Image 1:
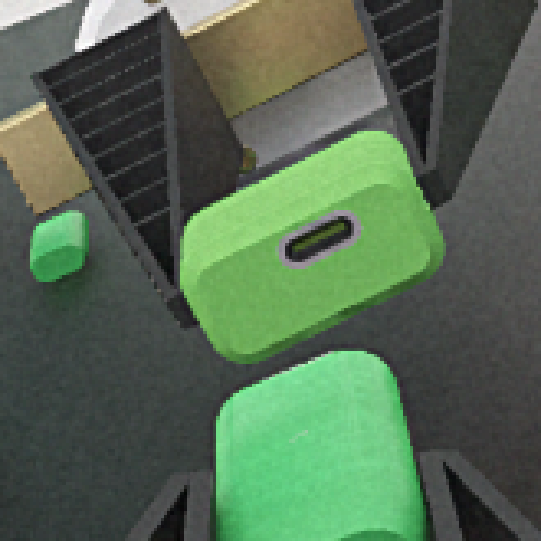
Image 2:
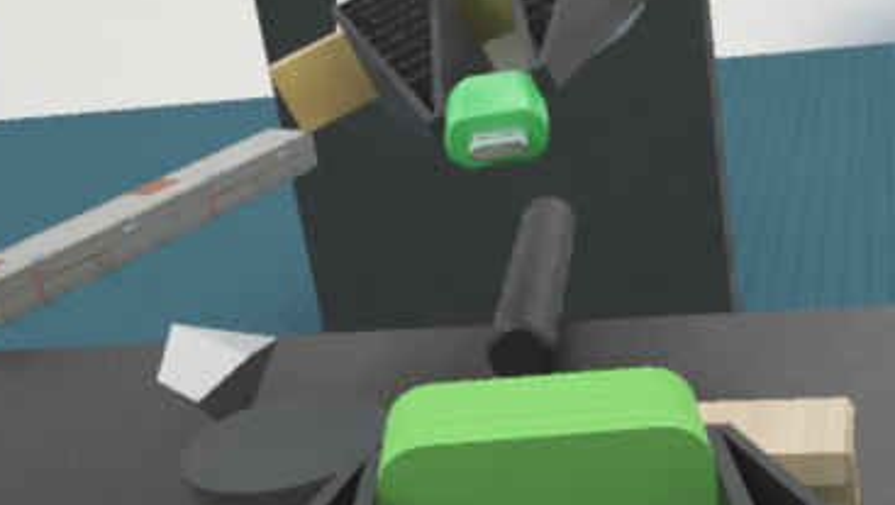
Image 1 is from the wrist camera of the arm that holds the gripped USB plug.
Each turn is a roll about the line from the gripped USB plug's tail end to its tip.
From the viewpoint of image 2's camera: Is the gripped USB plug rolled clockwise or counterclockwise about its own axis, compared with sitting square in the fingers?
Clockwise
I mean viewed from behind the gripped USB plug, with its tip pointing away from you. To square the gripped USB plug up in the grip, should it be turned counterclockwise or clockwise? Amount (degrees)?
Clockwise, 18.4°
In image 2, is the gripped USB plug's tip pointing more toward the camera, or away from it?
Toward
